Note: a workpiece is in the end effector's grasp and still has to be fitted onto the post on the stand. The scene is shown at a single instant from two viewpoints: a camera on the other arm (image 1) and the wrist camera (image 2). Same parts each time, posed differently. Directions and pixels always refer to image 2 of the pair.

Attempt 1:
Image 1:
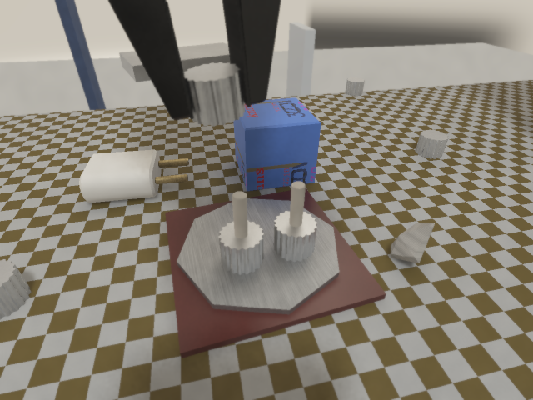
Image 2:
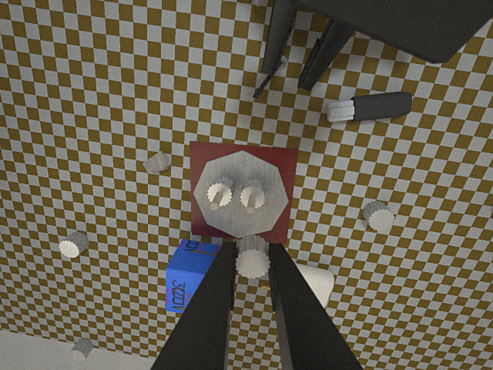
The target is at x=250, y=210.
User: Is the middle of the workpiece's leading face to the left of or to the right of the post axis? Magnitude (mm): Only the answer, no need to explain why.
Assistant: 4.2 mm right
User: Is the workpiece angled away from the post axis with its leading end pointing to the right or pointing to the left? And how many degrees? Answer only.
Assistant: 5.0 deg left
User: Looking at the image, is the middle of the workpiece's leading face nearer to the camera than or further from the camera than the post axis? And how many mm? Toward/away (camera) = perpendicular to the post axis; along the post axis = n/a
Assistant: 9.0 mm further
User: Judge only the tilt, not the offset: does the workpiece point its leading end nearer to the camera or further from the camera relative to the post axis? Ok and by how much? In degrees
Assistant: 2.3 deg further
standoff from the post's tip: 27.3 mm

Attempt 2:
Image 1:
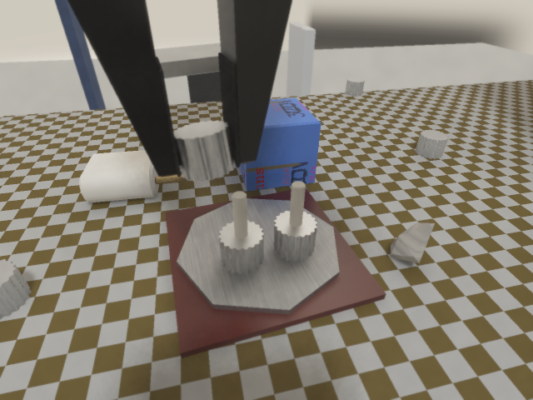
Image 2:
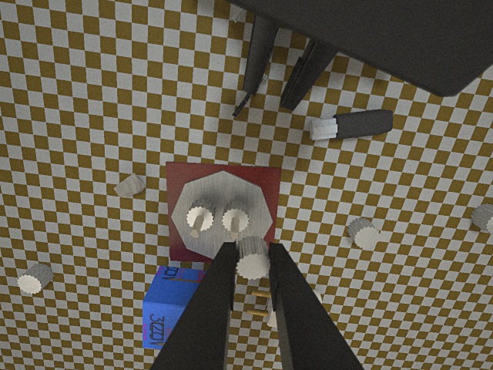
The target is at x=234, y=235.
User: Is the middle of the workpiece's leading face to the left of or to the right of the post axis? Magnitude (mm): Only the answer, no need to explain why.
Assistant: 9.8 mm right
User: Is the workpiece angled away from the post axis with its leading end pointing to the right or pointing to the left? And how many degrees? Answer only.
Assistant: 4.9 deg left
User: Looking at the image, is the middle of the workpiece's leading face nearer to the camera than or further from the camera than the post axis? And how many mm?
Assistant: 0.1 mm further
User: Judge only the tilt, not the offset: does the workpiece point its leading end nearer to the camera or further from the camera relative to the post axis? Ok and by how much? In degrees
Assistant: 8.1 deg nearer
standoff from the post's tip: 12.4 mm
